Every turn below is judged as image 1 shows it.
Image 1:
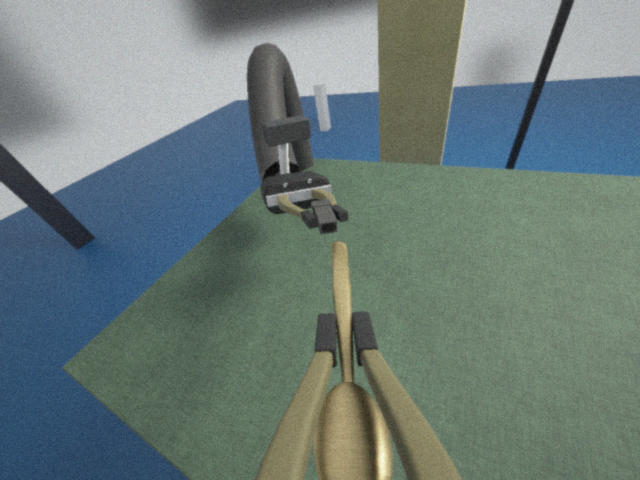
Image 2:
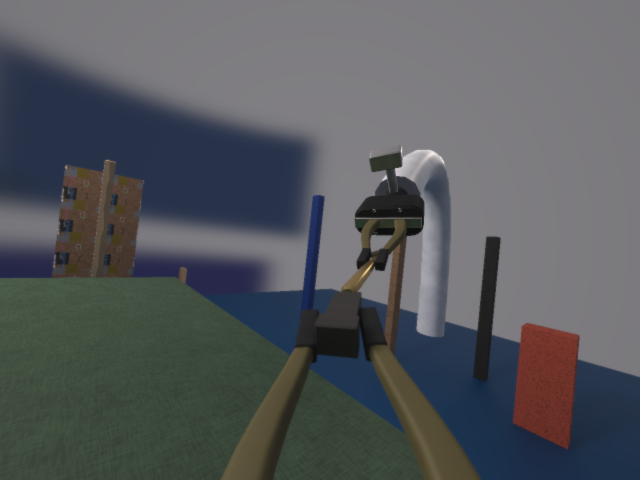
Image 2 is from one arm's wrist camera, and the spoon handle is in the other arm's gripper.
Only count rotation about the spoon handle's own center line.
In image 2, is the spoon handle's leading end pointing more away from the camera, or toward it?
Toward
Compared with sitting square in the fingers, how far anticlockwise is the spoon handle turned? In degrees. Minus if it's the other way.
-9
